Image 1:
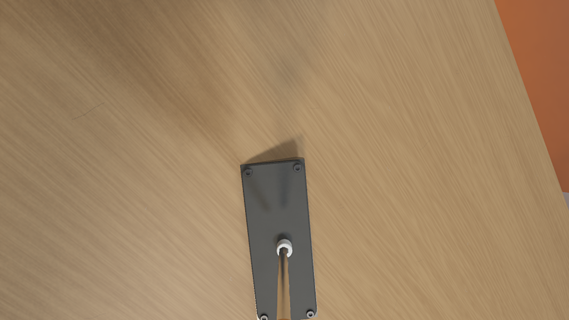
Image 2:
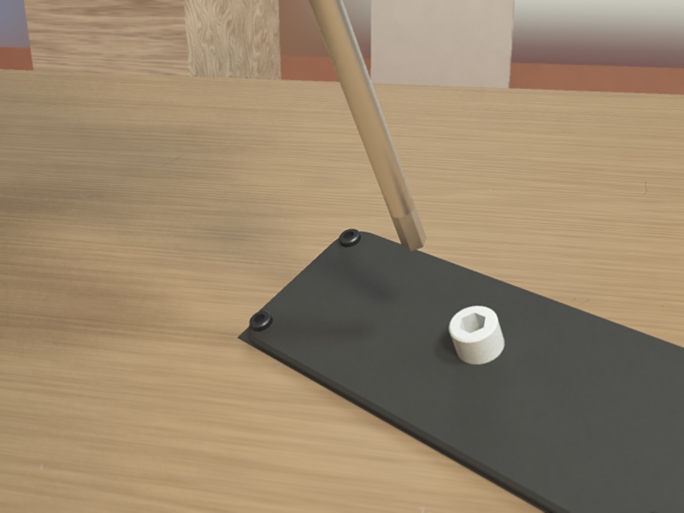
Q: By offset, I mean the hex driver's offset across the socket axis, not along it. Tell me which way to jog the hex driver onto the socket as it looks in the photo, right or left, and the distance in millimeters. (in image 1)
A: Right, 1.0 millimeters

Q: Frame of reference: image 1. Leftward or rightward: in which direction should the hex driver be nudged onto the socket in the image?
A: Rightward

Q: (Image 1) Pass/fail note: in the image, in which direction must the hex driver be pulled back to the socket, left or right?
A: Right

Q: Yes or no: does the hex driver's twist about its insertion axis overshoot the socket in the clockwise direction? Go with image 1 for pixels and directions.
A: Yes

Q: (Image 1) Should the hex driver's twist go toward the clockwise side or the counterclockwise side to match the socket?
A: counterclockwise

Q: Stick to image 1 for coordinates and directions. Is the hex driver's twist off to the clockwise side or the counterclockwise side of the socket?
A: clockwise

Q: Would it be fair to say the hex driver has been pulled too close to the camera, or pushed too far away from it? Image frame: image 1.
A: pulled

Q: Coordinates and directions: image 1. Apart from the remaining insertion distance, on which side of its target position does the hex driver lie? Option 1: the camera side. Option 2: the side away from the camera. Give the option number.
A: 1

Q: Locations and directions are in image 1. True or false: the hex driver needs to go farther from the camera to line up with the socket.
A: True
